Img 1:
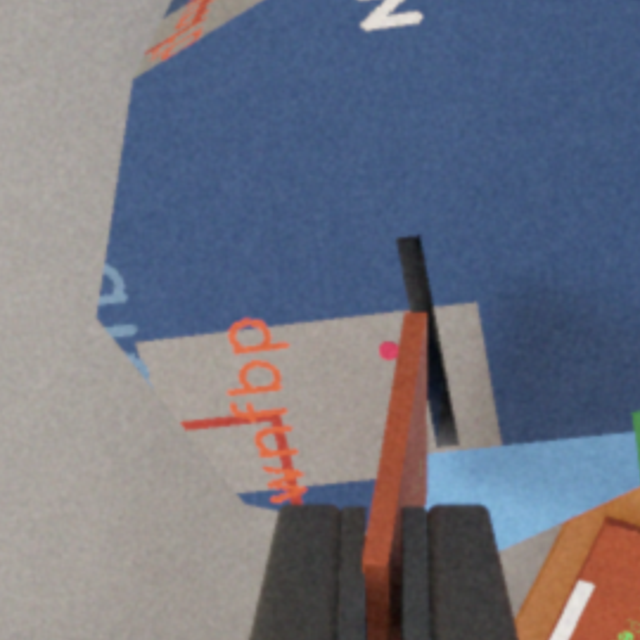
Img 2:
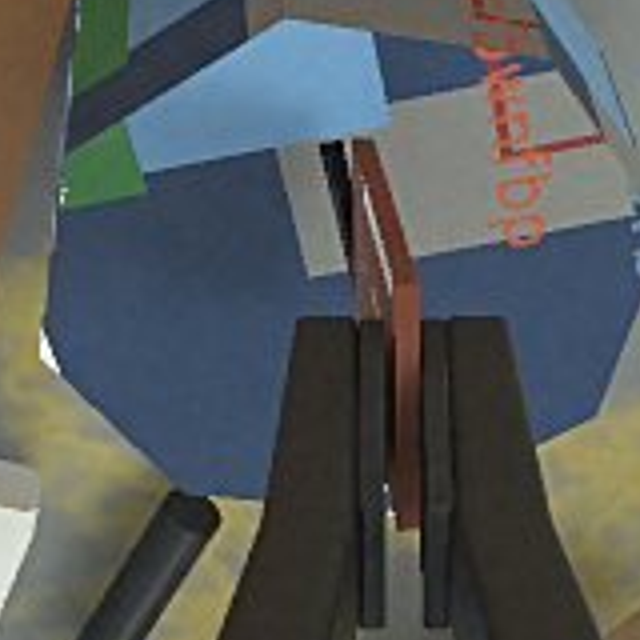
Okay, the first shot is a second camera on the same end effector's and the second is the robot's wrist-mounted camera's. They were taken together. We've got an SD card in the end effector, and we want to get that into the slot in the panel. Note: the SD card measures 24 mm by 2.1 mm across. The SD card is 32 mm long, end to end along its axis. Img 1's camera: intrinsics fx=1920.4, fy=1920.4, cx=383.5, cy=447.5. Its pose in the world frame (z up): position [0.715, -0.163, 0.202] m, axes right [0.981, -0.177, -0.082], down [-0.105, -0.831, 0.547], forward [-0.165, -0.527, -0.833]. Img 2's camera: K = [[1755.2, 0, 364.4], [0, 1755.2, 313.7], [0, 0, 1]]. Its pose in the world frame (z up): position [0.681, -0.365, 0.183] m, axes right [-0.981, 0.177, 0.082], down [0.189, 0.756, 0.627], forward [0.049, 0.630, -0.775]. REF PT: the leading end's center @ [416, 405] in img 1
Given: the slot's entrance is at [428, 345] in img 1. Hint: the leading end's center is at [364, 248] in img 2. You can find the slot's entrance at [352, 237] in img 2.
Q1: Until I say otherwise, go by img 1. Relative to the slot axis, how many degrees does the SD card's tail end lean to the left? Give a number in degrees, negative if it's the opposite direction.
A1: 1

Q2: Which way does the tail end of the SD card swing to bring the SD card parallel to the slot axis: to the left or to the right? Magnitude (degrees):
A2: 1° right

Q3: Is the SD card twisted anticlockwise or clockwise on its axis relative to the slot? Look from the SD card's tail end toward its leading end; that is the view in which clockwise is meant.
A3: clockwise

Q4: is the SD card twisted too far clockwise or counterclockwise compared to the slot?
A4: clockwise

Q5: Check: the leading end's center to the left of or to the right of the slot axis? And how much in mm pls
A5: 0 mm

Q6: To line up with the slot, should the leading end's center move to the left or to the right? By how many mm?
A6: 0 mm

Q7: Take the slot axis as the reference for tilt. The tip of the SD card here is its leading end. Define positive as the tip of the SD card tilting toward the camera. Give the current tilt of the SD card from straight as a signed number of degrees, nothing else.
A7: 11

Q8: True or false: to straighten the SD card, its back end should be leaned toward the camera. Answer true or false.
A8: true

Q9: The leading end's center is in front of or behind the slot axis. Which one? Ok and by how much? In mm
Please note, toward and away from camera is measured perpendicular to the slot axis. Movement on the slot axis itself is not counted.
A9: 3 mm behind

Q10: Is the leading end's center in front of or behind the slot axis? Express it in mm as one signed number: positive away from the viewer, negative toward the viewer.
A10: 3
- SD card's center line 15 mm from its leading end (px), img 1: [399, 515]
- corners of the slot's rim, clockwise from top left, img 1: [395, 237], [420, 234], [459, 445], [436, 447]
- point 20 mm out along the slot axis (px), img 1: [415, 455]
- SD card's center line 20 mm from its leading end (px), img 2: [390, 345]
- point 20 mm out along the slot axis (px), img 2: [368, 362]
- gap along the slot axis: 6 mm
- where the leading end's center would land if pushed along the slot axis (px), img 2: [359, 211]
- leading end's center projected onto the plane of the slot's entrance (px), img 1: [420, 372]

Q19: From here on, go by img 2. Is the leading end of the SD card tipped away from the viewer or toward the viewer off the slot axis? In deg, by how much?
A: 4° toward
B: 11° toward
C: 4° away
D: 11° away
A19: D

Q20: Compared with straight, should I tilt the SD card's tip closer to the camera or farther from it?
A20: Closer to the camera.

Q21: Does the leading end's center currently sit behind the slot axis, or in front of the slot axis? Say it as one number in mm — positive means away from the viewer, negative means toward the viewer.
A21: -3
